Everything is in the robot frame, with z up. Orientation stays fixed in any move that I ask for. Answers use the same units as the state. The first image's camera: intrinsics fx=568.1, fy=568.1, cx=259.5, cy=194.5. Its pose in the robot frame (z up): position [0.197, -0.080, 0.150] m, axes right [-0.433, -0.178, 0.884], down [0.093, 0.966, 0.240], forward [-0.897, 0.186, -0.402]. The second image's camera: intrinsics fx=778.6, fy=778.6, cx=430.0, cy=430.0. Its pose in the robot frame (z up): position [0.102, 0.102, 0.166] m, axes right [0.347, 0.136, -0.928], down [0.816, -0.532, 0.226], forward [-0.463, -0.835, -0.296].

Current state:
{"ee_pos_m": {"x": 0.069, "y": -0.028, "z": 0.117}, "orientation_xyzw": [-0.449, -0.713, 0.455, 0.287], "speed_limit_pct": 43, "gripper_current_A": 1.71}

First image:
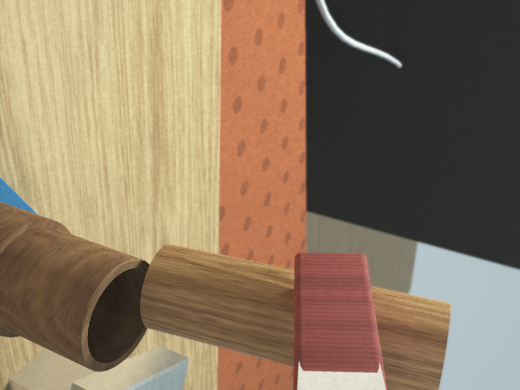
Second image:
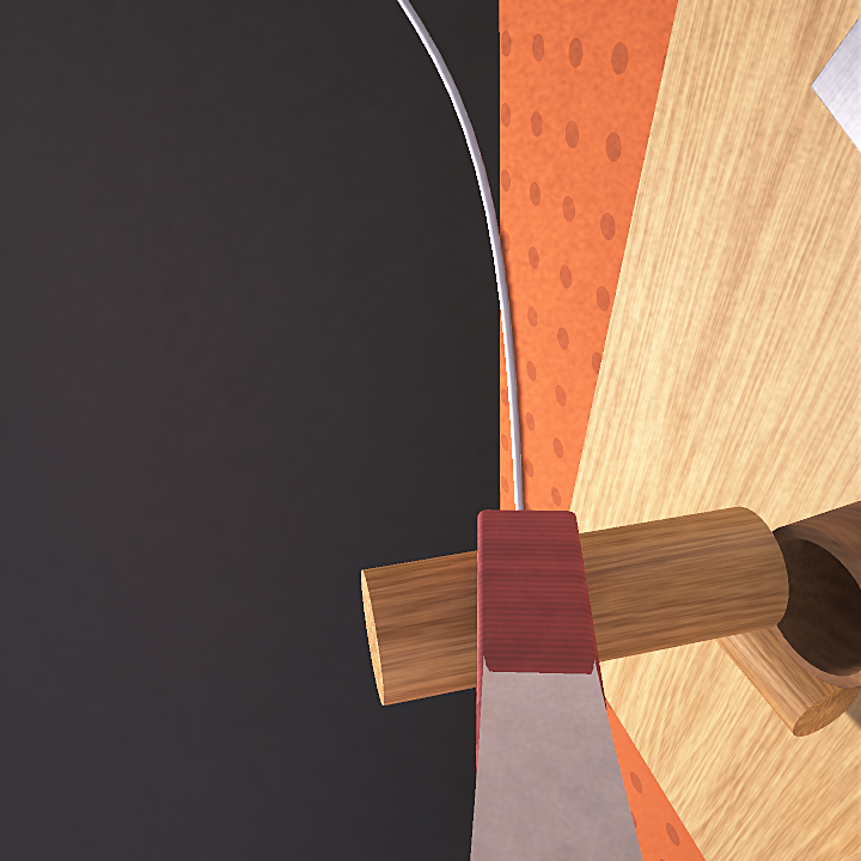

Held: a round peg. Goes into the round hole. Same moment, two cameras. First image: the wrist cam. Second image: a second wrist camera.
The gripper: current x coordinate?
0.069 m
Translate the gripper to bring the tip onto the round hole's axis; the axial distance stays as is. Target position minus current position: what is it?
{"x": 0.011, "y": 0.006, "z": 0.000}
